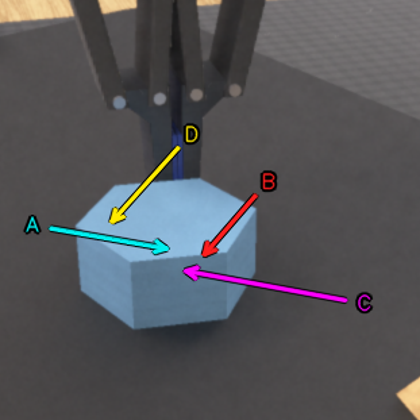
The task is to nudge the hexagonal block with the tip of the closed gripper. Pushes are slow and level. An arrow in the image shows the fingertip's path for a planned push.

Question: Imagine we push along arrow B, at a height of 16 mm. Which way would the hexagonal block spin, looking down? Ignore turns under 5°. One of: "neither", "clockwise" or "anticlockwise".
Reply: clockwise
